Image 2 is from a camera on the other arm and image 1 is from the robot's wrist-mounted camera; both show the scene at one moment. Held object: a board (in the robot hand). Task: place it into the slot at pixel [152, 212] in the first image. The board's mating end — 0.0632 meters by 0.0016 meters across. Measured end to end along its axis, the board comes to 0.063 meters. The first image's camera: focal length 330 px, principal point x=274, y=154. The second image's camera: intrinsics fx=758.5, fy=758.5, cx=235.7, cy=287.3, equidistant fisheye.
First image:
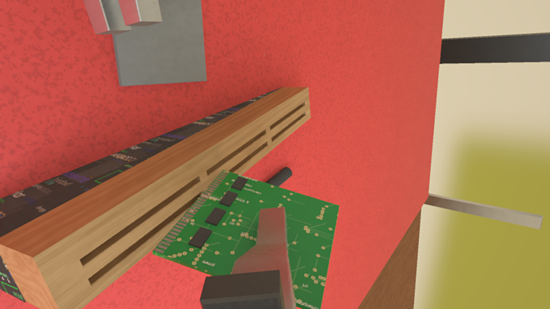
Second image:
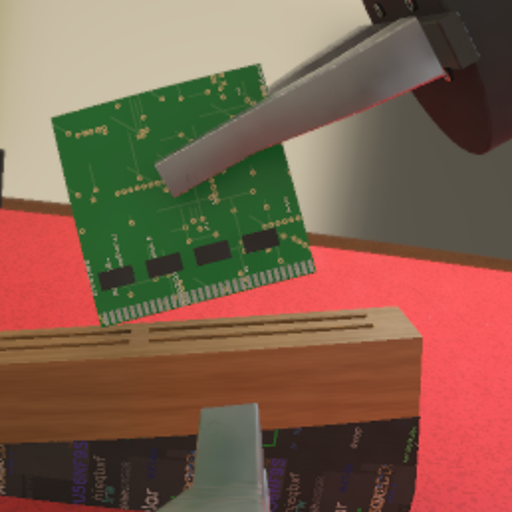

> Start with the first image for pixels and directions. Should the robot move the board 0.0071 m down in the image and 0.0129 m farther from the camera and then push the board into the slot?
Not yet. That move goes the wrong way. Tilt the board's rear end 6.5° up in the image and 20.0° closer to the camera, pivoting on its leading end. Shift the board 0.0071 m down in the image and 0.0129 m closer to the camera. Then push it straight in.
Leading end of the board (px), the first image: x=193, y=204
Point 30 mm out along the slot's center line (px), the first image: x=208, y=225
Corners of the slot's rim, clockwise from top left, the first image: x=80, y=259, x=199, y=175, x=201, y=180, x=83, y=266
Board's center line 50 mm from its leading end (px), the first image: x=301, y=239
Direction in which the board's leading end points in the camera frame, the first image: [-0.95, -0.28, 0.16]
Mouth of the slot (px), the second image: x=261, y=333
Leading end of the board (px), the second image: x=208, y=300
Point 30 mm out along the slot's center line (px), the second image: x=257, y=230
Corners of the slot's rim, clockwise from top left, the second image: x=148, y=338, x=371, y=323, x=373, y=327, x=148, y=342
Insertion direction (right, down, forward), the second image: [0.05, 0.95, 0.30]
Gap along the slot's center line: 0.0099 m
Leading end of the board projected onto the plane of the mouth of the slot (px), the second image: x=210, y=333
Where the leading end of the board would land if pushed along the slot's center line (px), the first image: x=177, y=201
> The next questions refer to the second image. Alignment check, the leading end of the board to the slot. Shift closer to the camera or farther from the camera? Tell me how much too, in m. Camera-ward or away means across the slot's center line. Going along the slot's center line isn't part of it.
Closer, 0.0021 m
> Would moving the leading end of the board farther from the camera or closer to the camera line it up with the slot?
Closer
